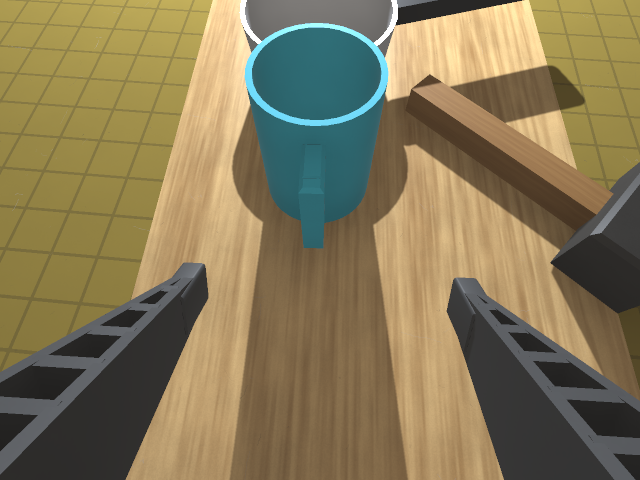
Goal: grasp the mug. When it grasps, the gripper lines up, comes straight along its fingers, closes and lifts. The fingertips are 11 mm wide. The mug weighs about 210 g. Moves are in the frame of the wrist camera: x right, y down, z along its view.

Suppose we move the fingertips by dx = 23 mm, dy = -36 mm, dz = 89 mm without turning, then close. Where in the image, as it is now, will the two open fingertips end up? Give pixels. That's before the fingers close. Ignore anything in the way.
(296, 199) and (436, 206)

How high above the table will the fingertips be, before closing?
49 mm

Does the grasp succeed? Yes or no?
Yes
